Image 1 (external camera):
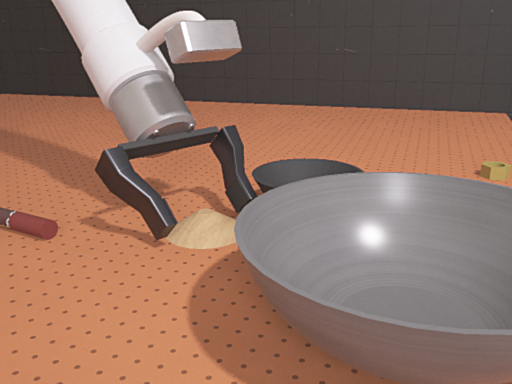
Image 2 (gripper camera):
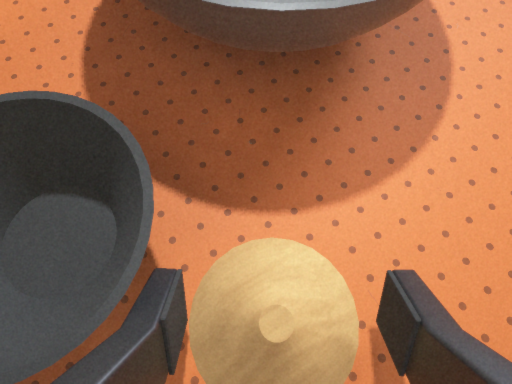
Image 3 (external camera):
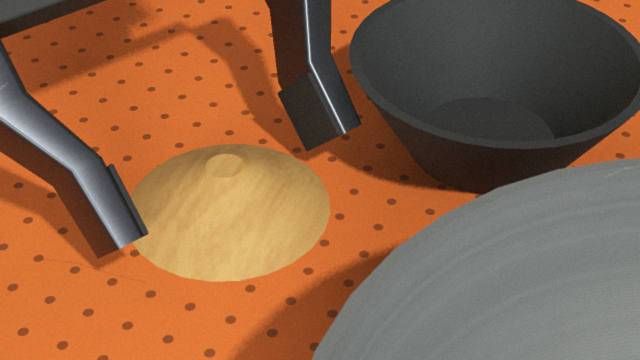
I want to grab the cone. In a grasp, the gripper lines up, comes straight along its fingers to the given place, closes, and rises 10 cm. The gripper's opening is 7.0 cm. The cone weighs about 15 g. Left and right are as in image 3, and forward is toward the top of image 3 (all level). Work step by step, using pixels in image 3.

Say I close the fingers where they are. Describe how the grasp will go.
Open fingertips: (137, 239) and (322, 144)
Their height above the table: 1.5 cm
Way in: clear.
The fingers overlap it by 1.3 cm from their tips.
They meet a corner or a slope.
That's too steep for friction to hold.
Answer: It slips out of the fingers as they lift.
